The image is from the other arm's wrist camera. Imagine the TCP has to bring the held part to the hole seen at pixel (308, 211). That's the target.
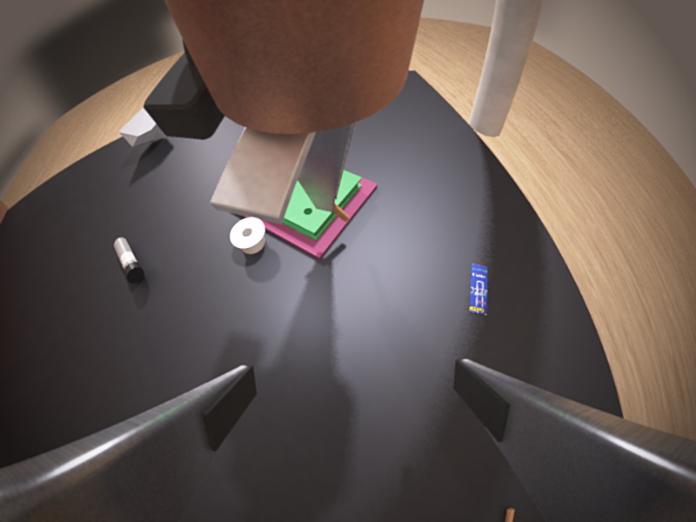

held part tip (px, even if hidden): (346, 218)
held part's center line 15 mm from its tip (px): (337, 210)
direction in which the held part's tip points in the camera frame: [0.47, 0.31, 0.82]
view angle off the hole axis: 41°
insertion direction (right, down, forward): [0.03, 0.50, 0.87]
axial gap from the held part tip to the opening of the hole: 5.6 mm
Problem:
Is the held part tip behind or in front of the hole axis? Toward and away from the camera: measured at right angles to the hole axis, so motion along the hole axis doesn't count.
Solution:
in front
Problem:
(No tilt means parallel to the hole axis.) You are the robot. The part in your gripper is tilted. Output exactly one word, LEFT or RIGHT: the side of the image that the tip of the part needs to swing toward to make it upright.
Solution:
LEFT
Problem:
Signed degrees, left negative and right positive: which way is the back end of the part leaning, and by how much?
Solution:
-28°
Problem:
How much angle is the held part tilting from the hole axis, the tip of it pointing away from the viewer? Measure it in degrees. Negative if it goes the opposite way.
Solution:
4
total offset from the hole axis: 38.2 mm
